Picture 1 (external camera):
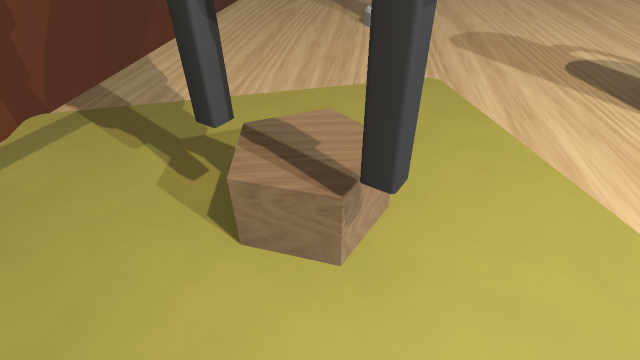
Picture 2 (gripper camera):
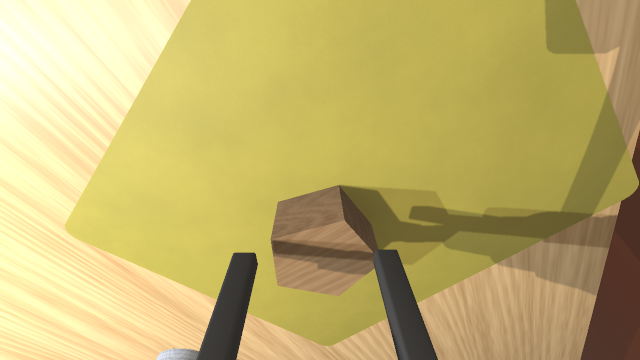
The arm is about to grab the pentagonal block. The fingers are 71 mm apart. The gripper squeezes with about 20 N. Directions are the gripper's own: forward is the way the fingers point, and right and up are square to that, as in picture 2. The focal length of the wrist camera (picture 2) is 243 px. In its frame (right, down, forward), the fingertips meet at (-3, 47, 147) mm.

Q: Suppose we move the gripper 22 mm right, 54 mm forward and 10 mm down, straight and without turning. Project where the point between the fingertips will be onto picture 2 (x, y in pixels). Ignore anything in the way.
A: (341, 212)

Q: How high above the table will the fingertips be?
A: -3 mm

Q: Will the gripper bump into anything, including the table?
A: Yes

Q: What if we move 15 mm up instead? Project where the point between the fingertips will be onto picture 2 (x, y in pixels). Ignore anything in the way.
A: (315, 240)

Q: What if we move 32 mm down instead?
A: (316, 289)

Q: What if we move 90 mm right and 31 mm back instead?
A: (494, 304)

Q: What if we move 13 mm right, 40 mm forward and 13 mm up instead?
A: (333, 200)

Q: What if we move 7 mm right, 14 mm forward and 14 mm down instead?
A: (325, 254)

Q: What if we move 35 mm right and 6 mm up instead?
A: (373, 249)

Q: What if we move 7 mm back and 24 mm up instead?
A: (315, 238)
